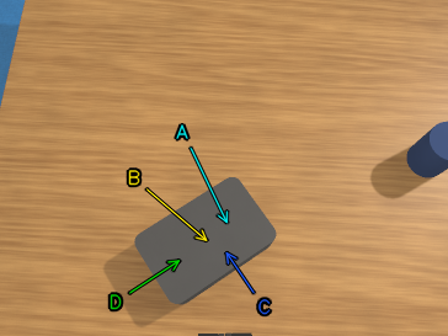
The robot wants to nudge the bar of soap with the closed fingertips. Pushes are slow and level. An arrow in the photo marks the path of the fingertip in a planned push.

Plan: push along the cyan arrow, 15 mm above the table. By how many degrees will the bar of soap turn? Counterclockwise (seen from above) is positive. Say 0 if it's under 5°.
-32
